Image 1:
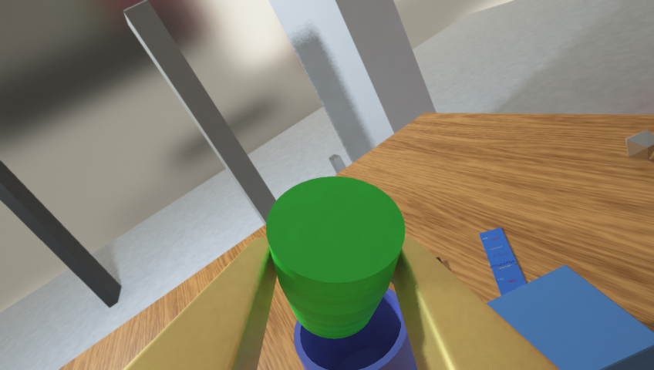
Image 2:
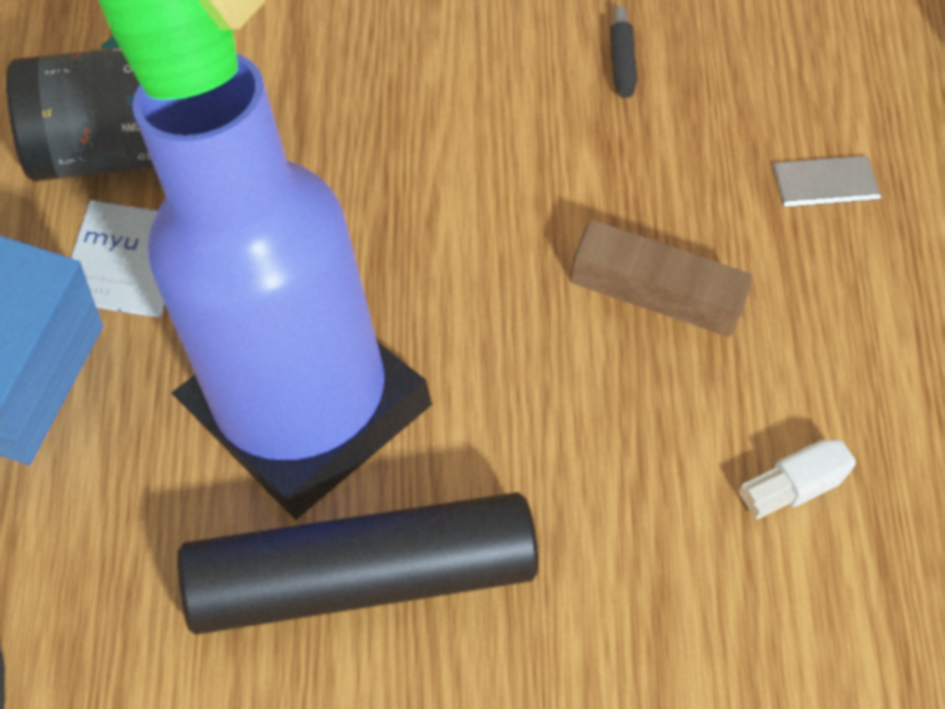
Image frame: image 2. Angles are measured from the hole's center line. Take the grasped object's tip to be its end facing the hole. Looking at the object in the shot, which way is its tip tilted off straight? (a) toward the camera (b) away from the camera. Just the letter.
a
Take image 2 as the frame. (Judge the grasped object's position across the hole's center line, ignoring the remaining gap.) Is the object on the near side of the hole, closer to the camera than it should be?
Yes
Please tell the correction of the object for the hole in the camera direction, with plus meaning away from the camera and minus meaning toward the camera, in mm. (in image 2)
+4.1 mm
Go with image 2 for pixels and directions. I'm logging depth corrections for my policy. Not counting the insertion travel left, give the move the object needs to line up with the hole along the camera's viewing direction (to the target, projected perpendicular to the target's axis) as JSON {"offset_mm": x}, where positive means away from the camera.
{"offset_mm": 4.1}
